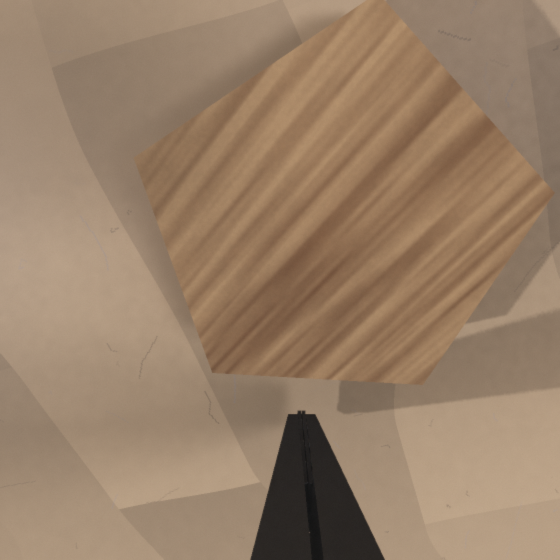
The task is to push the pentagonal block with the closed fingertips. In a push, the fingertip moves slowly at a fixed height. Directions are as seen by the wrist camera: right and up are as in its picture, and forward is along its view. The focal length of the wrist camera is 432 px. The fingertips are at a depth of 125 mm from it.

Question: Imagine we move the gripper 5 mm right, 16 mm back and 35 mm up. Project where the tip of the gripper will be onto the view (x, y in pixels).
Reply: (321, 312)

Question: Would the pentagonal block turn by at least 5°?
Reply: No.
